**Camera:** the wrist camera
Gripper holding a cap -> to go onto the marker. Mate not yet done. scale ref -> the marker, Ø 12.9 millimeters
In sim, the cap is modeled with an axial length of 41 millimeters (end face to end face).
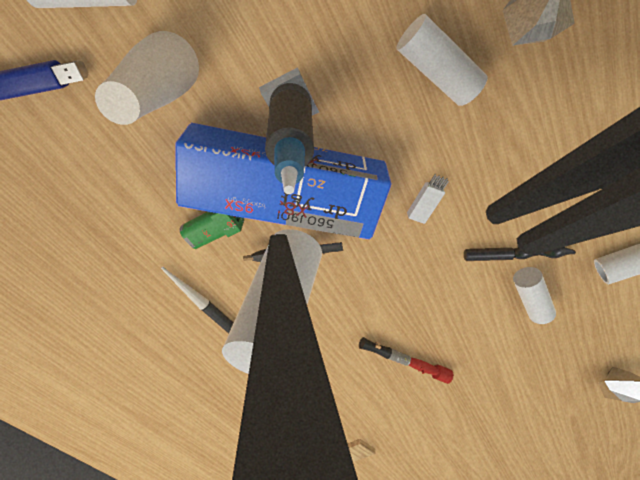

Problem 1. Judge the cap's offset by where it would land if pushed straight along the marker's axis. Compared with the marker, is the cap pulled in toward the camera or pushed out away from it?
Pushed out

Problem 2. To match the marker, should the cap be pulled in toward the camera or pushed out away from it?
Pulled in

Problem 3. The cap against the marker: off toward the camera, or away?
away

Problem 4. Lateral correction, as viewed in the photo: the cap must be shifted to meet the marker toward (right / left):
Left

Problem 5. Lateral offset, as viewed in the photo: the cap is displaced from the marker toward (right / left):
Right

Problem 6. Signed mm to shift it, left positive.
2.7 mm

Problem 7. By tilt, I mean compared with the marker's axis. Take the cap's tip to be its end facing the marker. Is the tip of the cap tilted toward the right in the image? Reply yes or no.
yes

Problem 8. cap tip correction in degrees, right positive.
-15

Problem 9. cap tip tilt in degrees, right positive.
15
